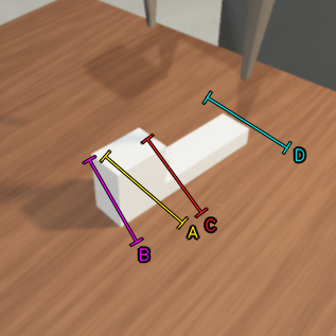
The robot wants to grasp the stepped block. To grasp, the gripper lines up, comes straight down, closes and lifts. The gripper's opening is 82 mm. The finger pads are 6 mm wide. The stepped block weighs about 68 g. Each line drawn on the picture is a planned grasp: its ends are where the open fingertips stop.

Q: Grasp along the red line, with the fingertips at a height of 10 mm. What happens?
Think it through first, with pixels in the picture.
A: Open fingertips: (147, 138) and (201, 212)
Way in: clear.
The fingers overlap it by 4 mm from their tips.
Width at the pads: 26 mm
Once gripped, the pads press on it about 15° from head-on.
Weight: about 68 g
Center of mass: (158, 166), 10 mm horizontally from the middle of where it's gripped
The pads can hold that.
Answer: It's held firmly, and lifts cleanly.
